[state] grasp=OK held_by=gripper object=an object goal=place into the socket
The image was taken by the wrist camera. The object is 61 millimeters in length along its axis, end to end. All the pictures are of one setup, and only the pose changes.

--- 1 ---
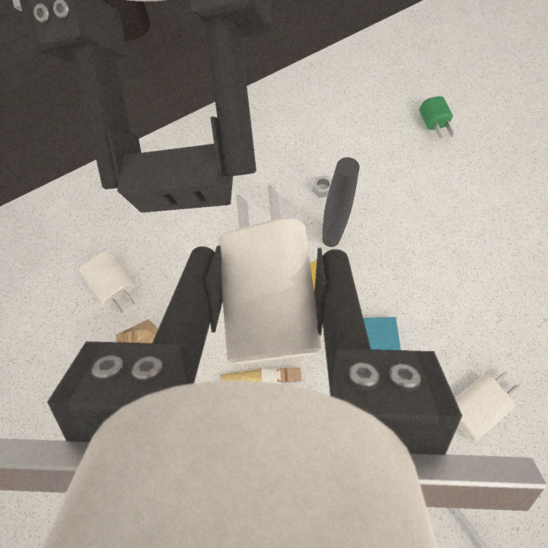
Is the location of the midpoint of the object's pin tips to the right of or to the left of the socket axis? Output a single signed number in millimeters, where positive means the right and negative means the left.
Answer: 26.8
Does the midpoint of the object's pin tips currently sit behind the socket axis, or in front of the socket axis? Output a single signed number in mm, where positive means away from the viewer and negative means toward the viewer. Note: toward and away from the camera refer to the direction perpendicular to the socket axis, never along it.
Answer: -14.4
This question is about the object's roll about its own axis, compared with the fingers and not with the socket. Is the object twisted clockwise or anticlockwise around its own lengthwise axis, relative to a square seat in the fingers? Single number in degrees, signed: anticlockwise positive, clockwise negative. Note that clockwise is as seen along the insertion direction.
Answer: 20.8
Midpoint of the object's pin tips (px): (256, 193)

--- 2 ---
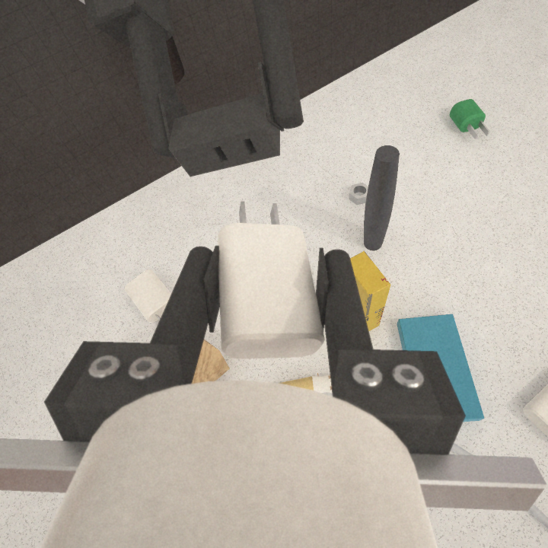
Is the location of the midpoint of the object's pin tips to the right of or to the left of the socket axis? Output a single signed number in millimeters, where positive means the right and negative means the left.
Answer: 10.1
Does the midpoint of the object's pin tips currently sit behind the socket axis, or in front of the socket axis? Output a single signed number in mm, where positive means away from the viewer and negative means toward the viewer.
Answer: 9.4
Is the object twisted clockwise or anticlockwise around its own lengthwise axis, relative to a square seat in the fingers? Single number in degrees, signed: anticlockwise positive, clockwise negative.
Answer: -11.3
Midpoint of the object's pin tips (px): (257, 207)

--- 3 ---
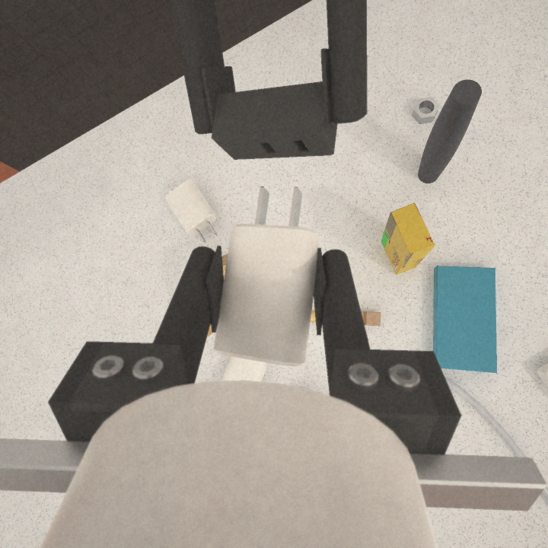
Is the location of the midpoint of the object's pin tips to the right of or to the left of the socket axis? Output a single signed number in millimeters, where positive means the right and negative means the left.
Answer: 1.1
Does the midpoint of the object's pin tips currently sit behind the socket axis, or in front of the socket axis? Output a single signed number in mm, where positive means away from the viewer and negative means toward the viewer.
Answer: 4.0
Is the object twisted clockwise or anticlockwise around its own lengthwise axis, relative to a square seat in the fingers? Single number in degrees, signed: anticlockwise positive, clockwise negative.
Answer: 17.0
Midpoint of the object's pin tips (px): (281, 189)

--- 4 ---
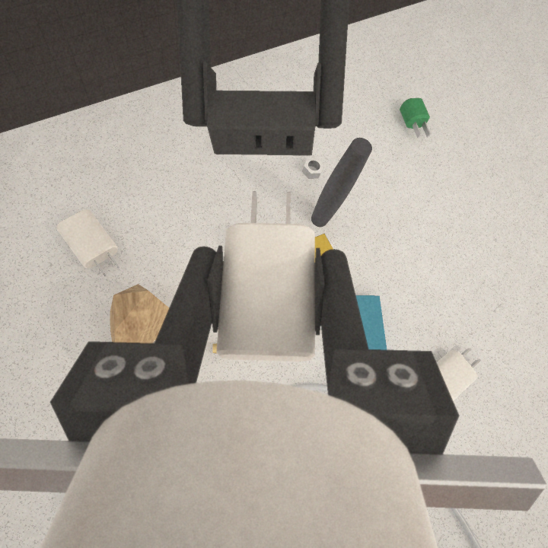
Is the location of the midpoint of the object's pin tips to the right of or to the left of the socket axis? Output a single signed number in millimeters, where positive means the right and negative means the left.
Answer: 0.0
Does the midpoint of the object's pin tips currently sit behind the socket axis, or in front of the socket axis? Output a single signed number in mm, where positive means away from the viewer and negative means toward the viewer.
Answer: 0.0
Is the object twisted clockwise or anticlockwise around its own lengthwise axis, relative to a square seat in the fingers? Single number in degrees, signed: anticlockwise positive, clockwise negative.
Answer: 0.0
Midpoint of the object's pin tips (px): (271, 195)

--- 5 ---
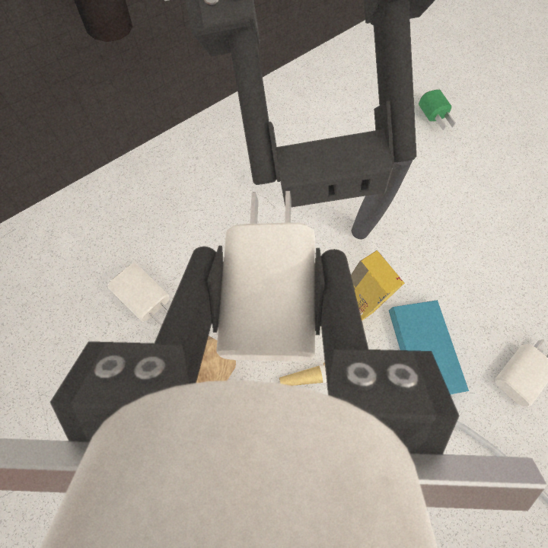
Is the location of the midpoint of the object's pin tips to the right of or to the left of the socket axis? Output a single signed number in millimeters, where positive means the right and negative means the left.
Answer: -29.1
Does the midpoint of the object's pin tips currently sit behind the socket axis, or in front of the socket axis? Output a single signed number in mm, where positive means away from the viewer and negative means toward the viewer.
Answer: -6.9
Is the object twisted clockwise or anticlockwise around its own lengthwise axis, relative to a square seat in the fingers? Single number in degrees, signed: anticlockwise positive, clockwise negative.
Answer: 6.2
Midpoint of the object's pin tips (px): (271, 195)
